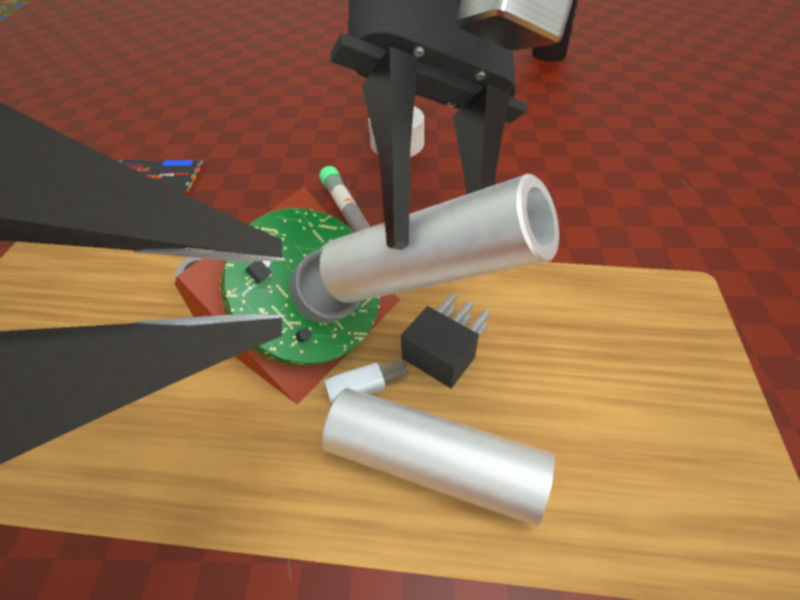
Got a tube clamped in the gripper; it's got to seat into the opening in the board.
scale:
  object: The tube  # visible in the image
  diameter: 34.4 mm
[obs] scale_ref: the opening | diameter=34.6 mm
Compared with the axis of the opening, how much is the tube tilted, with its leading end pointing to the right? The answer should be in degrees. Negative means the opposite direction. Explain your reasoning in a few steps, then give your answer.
Leading end at (345, 270)
50 mm back along its center line: (418, 250)
If it were straight, that would be at (387, 239)
The difference has a component of 35.0 px to the right
At about 1.99 px/mm, that's 35.0 / 1.99 = 17.6 mm
Its back end leans asin(17.6 / 50) = 21° that way, so its leading end points to the left
So: -21

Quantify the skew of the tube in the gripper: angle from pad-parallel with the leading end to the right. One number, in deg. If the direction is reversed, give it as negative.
-20

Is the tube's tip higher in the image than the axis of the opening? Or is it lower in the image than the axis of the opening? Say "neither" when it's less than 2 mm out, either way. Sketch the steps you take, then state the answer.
Leading end at (345, 270), opening at (331, 283)
Gap along the axis ≈ 24.5 mm
Pushed straight in, it lands at (329, 282)
Its miss has a component of 0.6 px toward the top of the picture
Scale that way ≈ 1.67 px/mm
Offset = 0.6 / 1.67 = 0.4 mm
So: neither

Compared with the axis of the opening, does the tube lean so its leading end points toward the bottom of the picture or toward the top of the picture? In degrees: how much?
1° up

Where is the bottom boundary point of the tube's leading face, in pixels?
(343, 302)

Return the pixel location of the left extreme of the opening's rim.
(301, 278)

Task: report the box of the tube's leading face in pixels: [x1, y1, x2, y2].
[319, 238, 368, 302]

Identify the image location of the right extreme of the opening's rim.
(359, 287)

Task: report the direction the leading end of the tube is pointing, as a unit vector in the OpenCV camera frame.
[-0.76, 0.15, 0.64]

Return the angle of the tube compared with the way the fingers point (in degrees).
90
